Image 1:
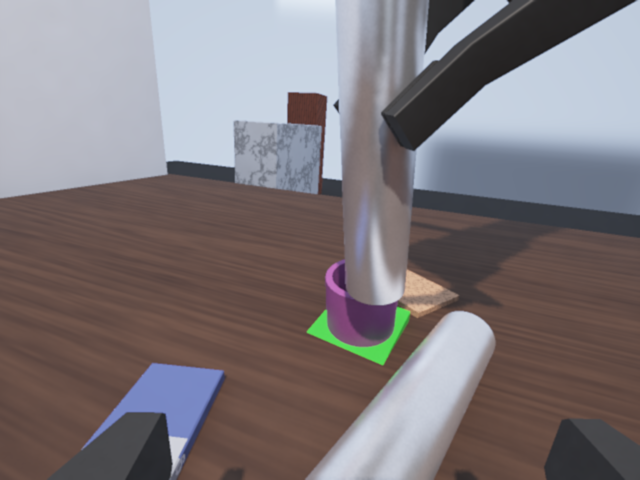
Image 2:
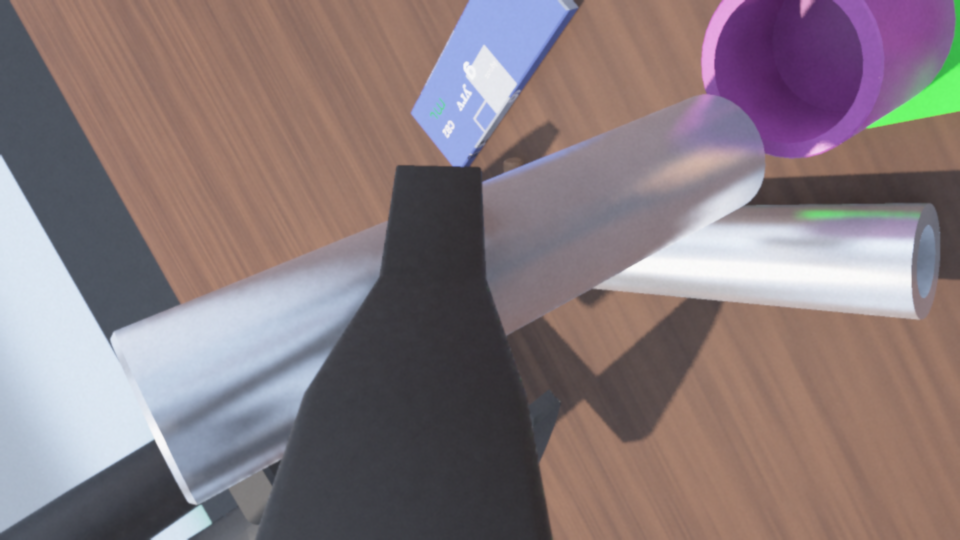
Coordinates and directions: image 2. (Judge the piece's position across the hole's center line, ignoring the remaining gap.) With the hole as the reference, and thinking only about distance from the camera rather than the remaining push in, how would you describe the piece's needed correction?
Closer to the camera

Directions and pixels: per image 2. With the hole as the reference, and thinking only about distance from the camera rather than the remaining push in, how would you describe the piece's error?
Further from the camera than the target

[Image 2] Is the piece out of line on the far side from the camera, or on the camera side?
On the far side from the camera, 19 mm.

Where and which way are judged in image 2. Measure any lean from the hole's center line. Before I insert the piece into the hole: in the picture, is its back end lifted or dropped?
Lifted

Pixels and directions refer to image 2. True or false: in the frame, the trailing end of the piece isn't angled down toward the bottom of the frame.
True

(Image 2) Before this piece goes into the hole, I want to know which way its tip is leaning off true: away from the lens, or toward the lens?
Toward the lens

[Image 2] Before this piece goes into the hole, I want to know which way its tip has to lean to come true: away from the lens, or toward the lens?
Away from the lens

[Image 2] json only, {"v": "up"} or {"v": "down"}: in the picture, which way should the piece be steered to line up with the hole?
{"v": "up"}

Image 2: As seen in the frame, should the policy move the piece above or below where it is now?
Above

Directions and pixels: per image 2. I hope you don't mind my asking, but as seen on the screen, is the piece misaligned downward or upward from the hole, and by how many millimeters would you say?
Downward, 10 mm
